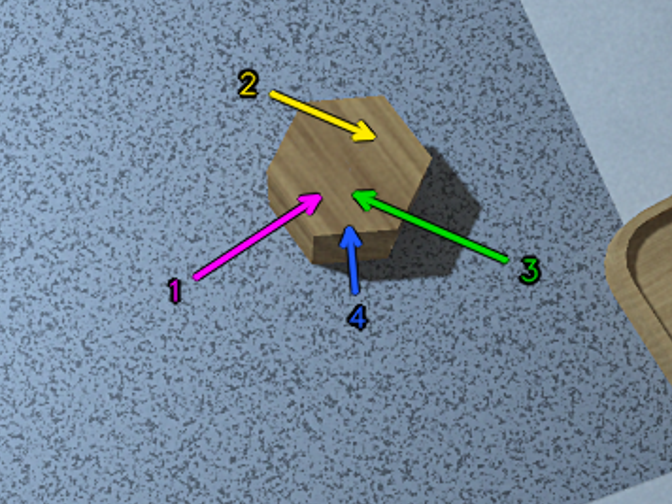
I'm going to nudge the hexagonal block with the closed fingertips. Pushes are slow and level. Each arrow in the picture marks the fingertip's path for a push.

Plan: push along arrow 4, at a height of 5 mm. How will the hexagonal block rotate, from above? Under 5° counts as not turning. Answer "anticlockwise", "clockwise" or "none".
none
